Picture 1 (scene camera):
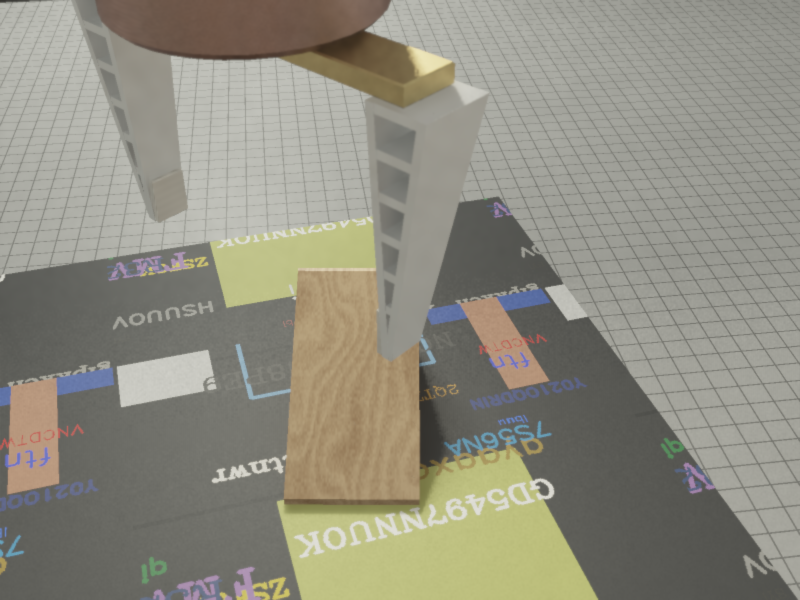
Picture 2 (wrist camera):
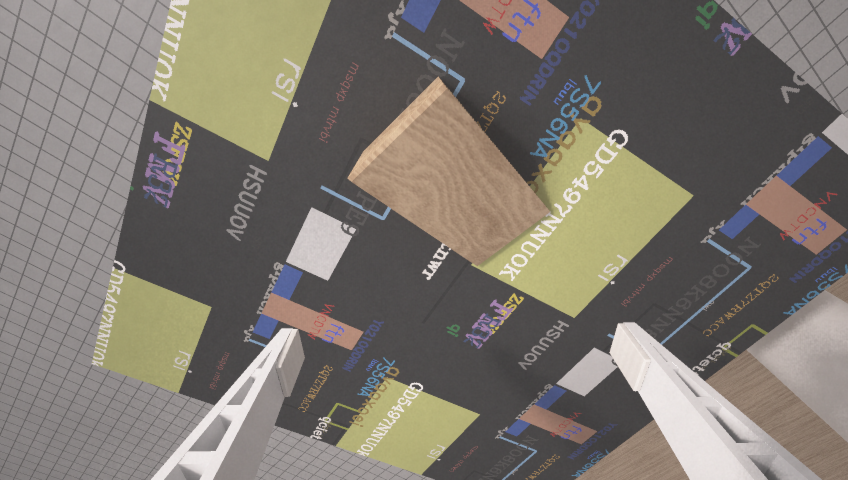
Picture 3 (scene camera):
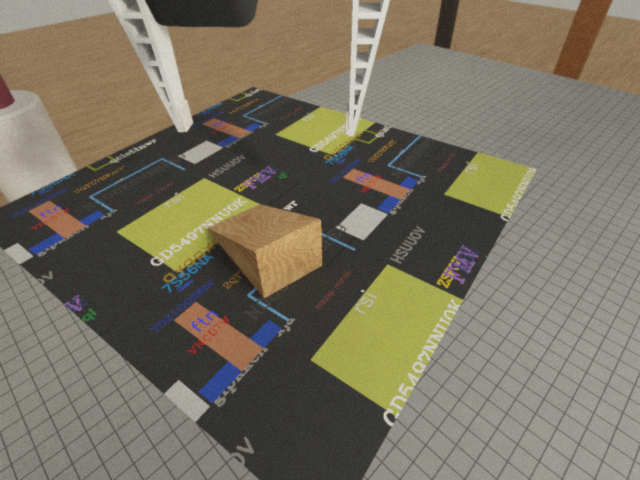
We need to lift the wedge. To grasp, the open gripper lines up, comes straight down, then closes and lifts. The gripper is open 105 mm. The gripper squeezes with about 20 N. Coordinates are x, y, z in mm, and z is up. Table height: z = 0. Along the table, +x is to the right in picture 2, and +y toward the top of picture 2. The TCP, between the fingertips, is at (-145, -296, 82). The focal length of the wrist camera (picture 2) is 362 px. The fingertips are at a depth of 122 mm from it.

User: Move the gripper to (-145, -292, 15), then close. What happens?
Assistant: It slips out of the fingers as they lift.
